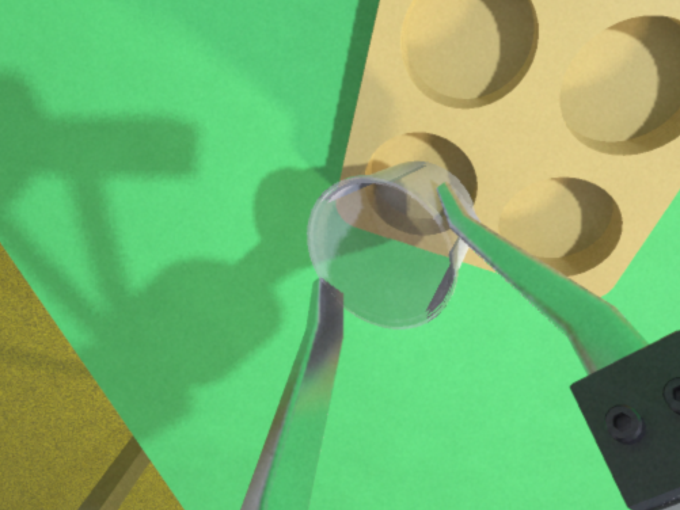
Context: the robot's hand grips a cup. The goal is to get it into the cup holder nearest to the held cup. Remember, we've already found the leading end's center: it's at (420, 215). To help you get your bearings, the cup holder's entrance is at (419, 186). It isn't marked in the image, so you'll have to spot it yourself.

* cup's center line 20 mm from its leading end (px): (397, 236)
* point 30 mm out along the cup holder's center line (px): (408, 224)
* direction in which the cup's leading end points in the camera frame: [0.47, -0.33, 0.82]
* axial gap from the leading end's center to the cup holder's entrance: 16.1 mm
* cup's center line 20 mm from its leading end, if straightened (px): (413, 244)
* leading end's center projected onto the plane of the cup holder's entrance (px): (425, 196)
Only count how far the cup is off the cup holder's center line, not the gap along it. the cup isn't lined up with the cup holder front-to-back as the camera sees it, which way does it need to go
forward, toward the camera
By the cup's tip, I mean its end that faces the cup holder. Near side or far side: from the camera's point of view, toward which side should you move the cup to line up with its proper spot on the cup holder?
Near side
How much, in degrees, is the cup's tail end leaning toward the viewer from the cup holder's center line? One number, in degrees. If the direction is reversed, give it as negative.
3
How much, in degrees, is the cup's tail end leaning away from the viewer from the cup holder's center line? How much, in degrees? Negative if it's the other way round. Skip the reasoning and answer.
-3
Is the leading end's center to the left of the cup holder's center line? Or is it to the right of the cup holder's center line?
right
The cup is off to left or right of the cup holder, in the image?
Right
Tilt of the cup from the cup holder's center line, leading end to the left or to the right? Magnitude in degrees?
16° right
